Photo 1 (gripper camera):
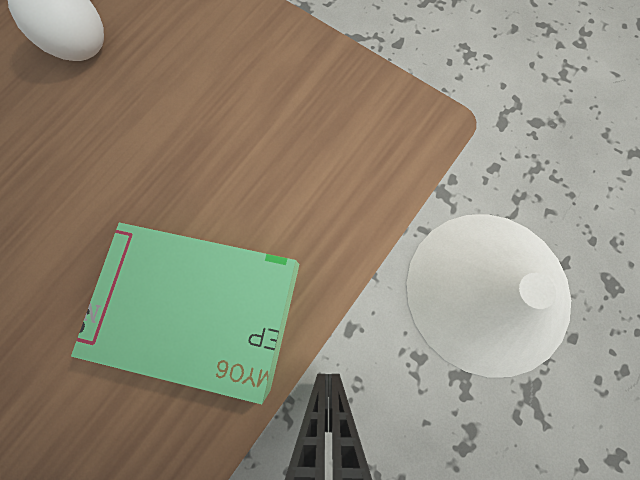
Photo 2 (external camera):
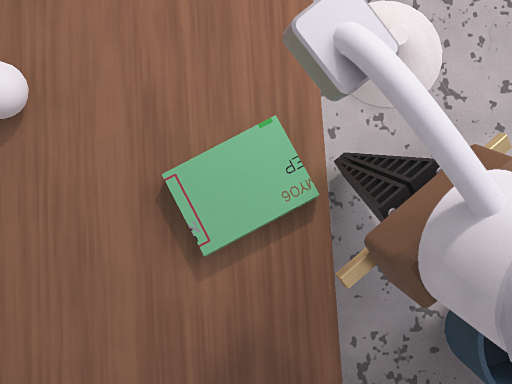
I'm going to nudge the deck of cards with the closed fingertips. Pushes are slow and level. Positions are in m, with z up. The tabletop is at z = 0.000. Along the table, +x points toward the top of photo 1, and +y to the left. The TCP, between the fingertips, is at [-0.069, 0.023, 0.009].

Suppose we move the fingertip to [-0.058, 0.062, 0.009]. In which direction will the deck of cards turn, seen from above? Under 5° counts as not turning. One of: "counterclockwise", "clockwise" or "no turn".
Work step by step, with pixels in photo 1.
The push goes from [328, 385] to [242, 359].
In photo 1, it goes mostly left.
The center of mass is at [194, 306].
The push's line passes below the center of mass.
Pushing left, below the center of mass, turns it clockwise.
Answer: clockwise

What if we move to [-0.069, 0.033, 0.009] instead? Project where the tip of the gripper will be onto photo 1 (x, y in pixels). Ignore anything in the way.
[307, 384]

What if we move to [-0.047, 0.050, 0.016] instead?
[267, 336]
